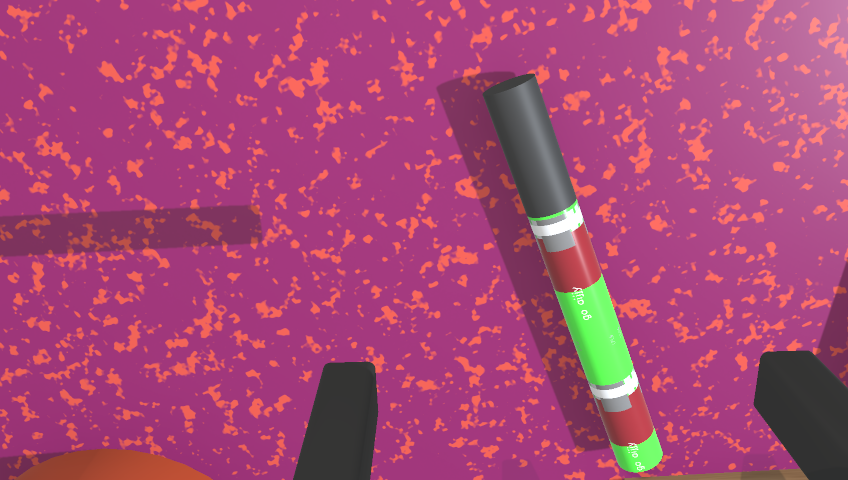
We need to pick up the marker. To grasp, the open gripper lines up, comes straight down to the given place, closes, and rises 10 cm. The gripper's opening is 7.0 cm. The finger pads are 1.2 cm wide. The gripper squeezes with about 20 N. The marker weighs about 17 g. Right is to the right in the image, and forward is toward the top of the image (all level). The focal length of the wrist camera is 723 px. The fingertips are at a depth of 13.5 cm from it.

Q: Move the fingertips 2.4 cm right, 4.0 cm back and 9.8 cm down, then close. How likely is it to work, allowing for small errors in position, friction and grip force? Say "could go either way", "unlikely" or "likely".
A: could go either way
